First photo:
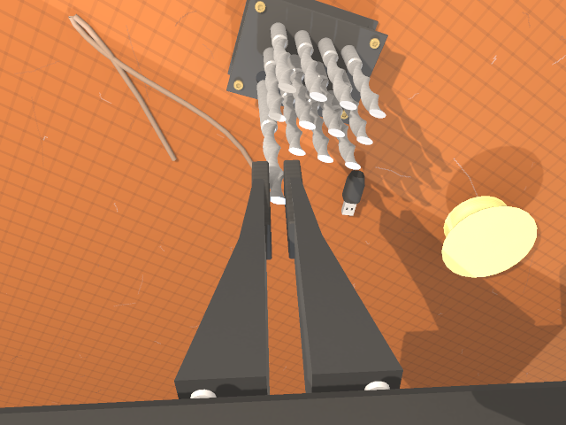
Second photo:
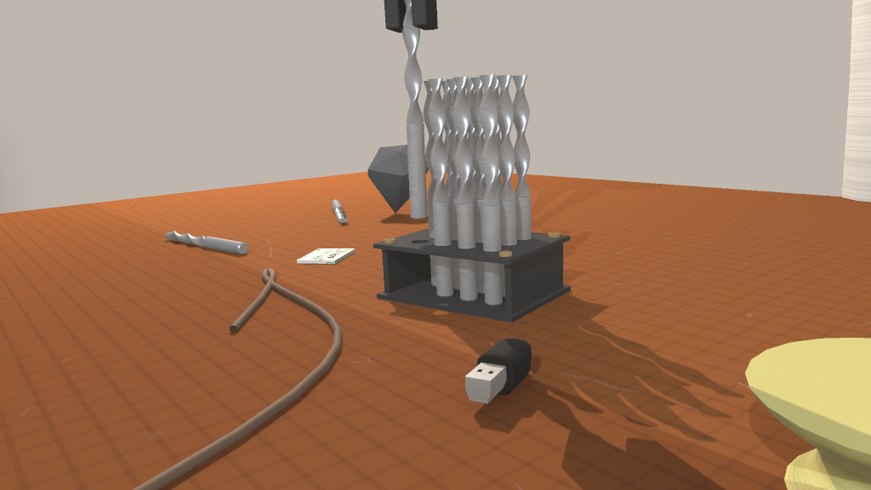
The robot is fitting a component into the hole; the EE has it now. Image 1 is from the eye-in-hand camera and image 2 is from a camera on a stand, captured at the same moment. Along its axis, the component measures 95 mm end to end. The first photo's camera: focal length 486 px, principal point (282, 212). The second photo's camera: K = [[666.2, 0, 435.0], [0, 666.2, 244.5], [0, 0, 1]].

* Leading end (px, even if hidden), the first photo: (264, 86)
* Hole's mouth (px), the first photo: (263, 78)
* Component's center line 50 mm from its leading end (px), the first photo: (270, 136)
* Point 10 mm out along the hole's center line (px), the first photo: (264, 85)
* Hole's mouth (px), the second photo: (420, 241)
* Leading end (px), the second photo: (419, 217)
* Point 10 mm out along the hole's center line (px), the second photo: (419, 220)
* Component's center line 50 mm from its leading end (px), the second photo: (414, 105)
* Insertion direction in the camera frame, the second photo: [0.05, 0.98, 0.21]
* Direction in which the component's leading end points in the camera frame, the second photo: [0.03, 0.97, 0.25]
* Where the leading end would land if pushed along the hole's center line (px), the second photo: (420, 241)
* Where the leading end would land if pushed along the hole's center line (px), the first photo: (263, 78)

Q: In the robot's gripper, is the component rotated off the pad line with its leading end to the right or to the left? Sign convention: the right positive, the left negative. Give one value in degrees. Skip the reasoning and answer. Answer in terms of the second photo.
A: -2

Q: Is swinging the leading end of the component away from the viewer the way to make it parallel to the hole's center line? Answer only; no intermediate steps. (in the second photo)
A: No

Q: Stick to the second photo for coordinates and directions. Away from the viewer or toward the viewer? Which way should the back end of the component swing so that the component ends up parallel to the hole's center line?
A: Away
